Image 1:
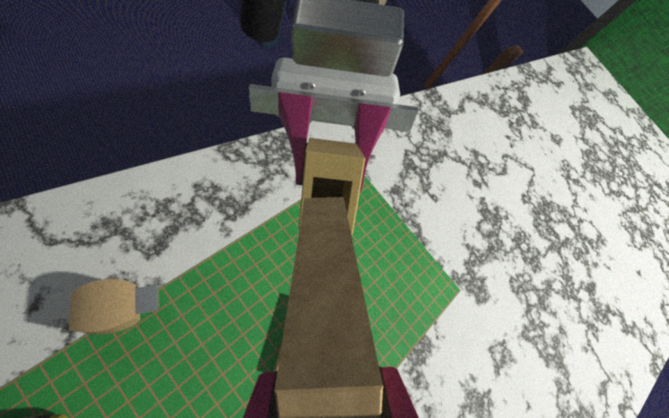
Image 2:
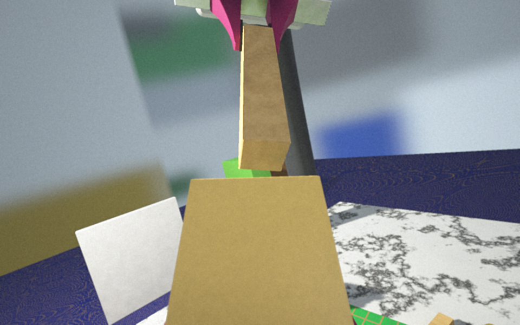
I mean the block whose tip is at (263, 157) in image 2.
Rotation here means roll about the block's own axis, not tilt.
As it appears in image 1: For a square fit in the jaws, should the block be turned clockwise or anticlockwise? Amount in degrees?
0°
